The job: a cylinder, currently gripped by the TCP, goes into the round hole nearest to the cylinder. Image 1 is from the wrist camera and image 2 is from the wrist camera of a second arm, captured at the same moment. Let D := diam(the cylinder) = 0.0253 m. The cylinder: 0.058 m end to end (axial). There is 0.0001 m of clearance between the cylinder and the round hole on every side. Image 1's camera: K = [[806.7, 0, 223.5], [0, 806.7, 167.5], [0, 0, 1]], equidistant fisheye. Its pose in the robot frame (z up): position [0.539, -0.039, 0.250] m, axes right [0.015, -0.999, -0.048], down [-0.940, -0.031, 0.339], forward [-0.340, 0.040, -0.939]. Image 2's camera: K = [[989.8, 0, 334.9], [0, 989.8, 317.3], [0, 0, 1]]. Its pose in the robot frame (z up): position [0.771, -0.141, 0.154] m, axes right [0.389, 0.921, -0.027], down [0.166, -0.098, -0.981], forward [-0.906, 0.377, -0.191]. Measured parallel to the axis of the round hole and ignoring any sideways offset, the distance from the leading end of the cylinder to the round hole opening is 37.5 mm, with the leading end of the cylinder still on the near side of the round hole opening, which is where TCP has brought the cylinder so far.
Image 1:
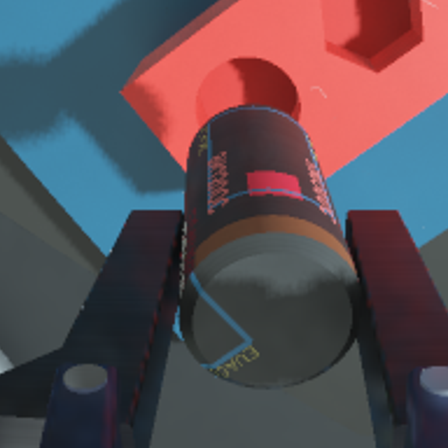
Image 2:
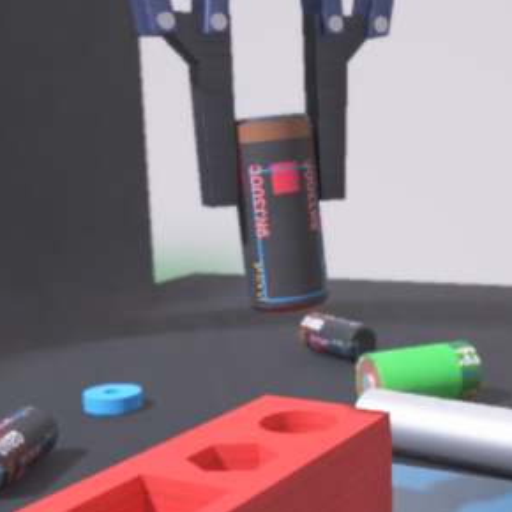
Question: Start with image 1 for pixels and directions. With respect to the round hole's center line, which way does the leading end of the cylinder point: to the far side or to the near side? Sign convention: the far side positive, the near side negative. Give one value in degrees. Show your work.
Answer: If it were straight, the cylinder would be seen about 19° from end-on
It's seen about 22° from end-on
Its tail end leans 22 - 19 = 3° to the far side, so its leading end points to the near side
Final answer: -3
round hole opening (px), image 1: (247, 108)
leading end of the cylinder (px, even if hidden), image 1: (250, 161)
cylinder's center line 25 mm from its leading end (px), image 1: (258, 216)
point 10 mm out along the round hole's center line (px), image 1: (246, 120)
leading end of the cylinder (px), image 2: (289, 305)
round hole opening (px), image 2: (298, 421)
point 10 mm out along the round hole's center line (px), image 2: (297, 391)
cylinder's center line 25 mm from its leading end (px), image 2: (280, 225)
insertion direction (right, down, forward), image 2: [0.03, 0.98, 0.19]
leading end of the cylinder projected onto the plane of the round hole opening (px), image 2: (293, 421)
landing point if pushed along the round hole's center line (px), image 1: (253, 110)
